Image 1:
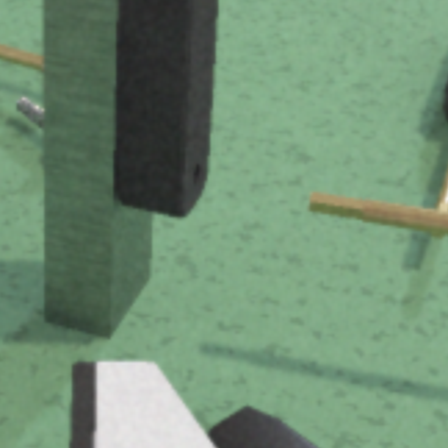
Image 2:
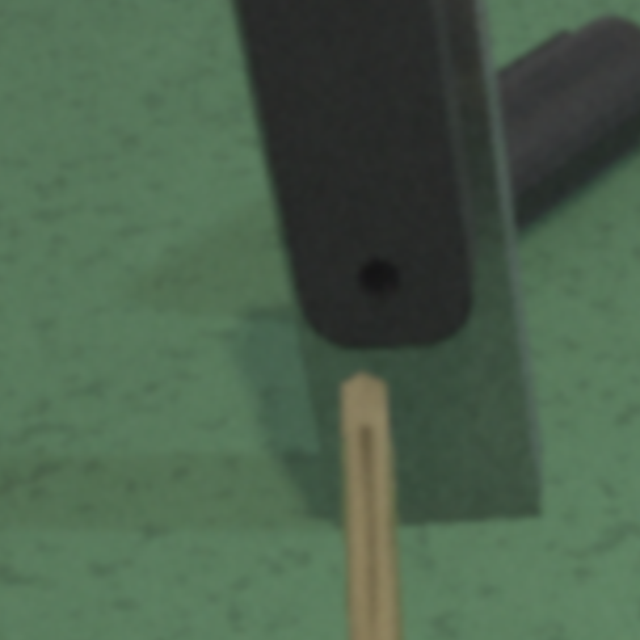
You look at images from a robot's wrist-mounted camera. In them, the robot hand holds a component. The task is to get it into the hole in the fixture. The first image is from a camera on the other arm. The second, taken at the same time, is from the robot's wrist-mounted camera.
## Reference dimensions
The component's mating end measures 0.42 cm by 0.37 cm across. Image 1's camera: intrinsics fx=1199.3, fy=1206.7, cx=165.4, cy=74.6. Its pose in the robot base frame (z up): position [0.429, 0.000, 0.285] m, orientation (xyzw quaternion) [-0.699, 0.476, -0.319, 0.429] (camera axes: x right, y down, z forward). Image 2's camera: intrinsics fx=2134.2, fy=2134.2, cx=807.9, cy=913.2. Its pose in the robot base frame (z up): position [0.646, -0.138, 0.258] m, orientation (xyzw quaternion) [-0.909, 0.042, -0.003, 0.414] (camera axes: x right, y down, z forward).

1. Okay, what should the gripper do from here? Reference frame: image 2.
Tilt the component's rear end 5° to the left, pivoting on its tip. Roll it 3° anticlockwise, as seen from its rear end. Then guide it straight in.
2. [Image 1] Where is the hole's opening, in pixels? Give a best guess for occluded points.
[196, 174]
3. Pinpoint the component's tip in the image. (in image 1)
[310, 201]
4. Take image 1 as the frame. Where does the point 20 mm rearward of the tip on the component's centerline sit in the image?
[419, 219]
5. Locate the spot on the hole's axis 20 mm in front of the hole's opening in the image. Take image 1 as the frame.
[298, 196]
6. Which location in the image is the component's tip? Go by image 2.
[364, 393]
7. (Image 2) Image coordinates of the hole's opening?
[379, 279]
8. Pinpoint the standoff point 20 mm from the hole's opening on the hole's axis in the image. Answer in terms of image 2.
[363, 376]
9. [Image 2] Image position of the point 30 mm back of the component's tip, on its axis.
[372, 570]
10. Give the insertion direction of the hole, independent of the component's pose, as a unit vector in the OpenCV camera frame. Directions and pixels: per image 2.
[-0.08, -0.65, 0.75]
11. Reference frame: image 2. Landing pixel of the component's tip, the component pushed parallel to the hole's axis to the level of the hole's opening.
[382, 285]
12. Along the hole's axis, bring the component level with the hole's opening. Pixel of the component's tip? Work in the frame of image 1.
[196, 176]
